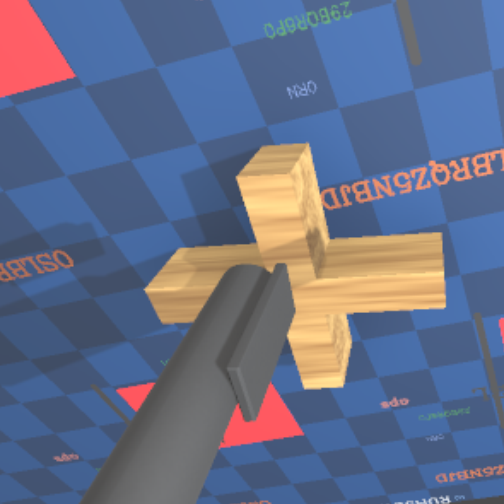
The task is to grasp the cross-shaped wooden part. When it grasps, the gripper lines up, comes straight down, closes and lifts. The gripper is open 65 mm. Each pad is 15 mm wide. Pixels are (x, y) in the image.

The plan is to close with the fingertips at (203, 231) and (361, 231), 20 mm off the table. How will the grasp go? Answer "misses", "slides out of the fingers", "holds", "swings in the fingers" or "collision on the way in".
holds
